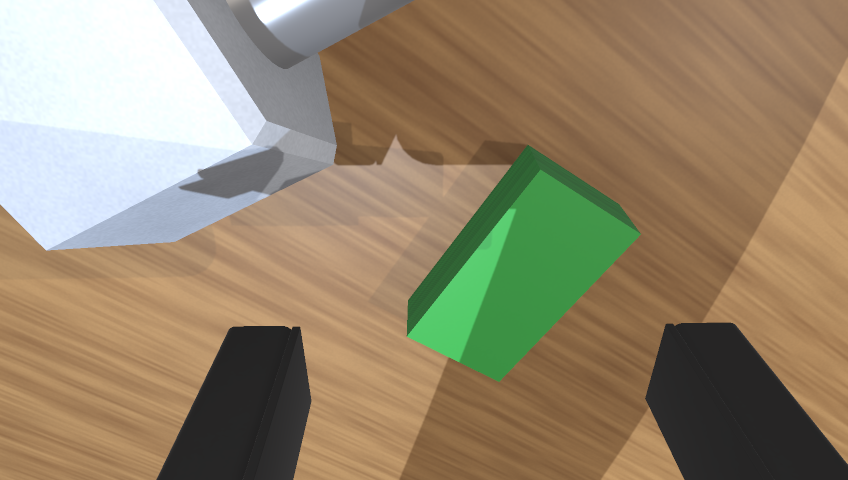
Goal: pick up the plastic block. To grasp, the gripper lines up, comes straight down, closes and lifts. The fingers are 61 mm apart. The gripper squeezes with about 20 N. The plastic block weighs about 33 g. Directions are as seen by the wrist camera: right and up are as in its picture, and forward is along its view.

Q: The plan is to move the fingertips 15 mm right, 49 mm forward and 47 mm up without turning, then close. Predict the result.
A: It slips out as the fingers close.
